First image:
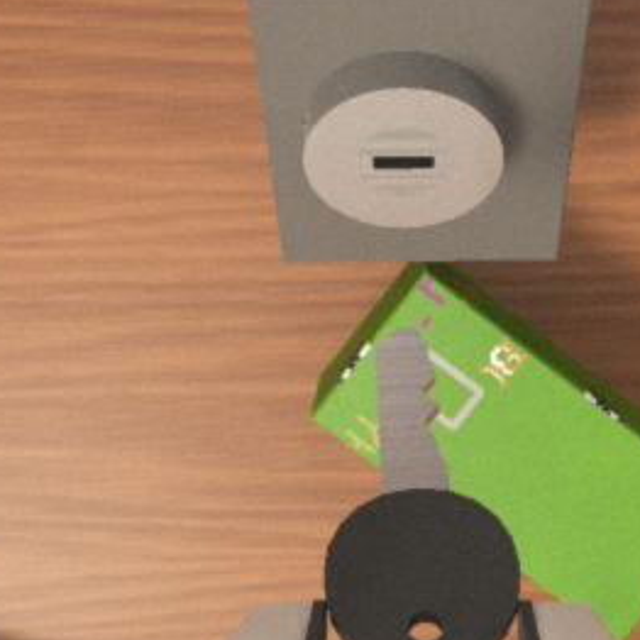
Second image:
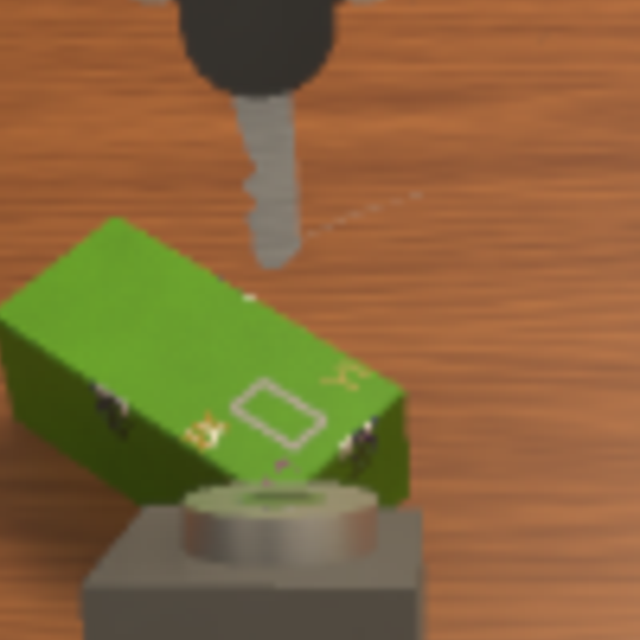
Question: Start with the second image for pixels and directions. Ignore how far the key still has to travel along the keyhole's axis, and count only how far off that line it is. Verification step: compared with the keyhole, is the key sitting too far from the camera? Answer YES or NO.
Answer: NO
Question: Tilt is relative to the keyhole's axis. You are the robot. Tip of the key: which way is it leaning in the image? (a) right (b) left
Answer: a
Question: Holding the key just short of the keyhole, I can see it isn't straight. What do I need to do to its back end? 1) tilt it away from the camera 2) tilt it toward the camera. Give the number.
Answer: 1
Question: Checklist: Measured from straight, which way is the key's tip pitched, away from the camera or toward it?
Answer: The tip is pitched 1.9° away from the camera.
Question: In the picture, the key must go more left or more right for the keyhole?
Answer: More right
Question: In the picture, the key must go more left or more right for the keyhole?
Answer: More right
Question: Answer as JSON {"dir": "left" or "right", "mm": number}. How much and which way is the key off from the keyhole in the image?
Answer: {"dir": "left", "mm": 0.7}
